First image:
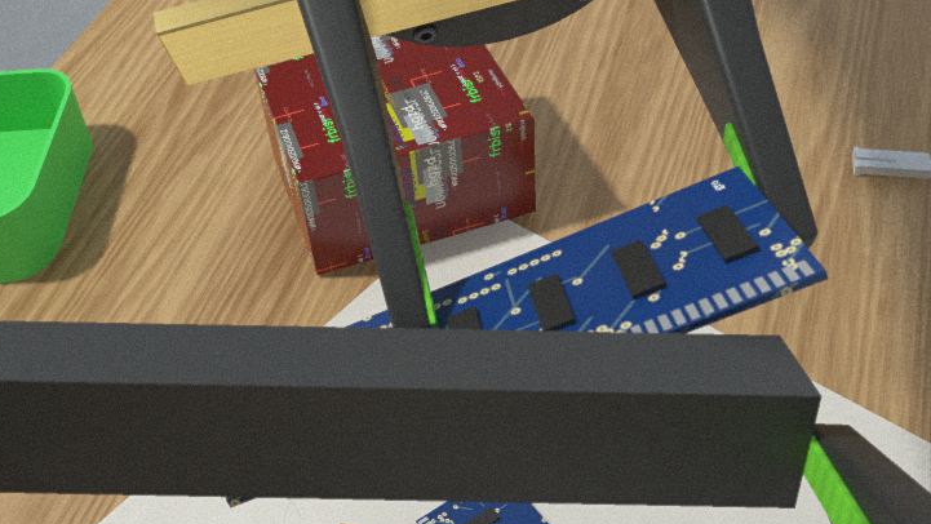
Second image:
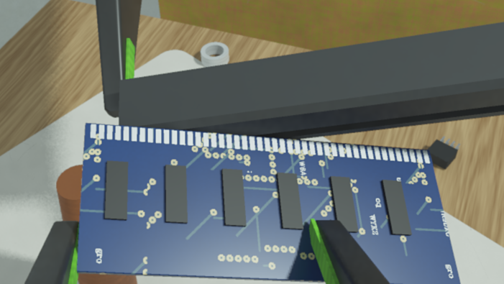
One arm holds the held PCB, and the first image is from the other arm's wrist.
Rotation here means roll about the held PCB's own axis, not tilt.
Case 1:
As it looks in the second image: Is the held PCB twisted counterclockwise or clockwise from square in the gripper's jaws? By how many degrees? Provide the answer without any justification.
Clockwise, 11°

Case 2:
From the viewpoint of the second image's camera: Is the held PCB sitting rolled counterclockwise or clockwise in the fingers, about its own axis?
Clockwise
